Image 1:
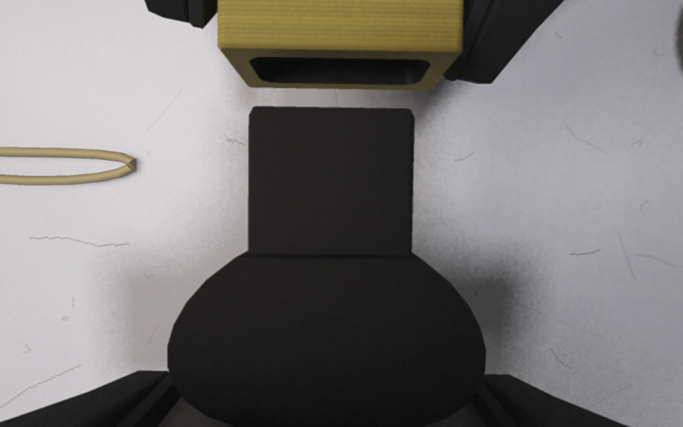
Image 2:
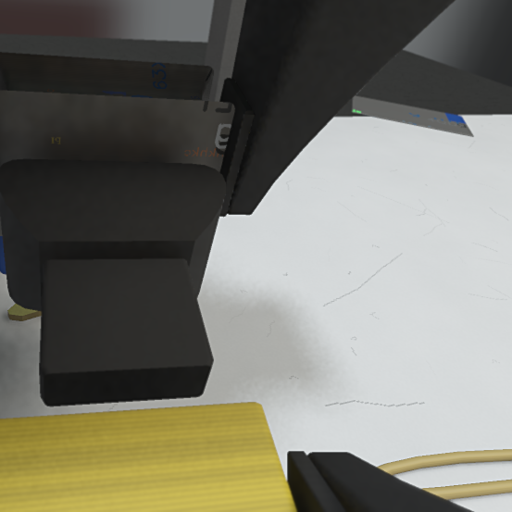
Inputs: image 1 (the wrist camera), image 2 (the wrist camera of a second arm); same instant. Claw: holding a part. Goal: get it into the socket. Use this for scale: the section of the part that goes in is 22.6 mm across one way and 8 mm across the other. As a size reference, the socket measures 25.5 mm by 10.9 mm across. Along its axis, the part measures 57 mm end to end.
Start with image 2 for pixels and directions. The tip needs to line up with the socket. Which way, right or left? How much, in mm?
1.3 mm left
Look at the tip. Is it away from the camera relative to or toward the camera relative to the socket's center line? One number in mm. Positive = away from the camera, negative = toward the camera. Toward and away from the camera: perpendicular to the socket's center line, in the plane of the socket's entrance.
-2.0
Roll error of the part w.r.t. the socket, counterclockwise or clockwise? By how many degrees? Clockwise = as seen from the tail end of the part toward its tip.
0°
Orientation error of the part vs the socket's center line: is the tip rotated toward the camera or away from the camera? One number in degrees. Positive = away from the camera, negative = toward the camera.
-1
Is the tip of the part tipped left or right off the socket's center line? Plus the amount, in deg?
0°
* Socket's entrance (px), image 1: (340, 72)
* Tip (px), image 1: (332, 113)
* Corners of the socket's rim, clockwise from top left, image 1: (245, 56), (434, 59), (417, 85), (261, 82)
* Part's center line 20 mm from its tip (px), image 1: (330, 252)
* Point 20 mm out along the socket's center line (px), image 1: (338, 206)
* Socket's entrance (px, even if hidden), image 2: (123, 444)
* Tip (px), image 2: (128, 386)
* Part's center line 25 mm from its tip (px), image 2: (113, 255)
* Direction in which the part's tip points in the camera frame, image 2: [0.14, 0.65, -0.74]
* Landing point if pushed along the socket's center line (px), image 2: (133, 435)
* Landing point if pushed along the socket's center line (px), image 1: (332, 67)
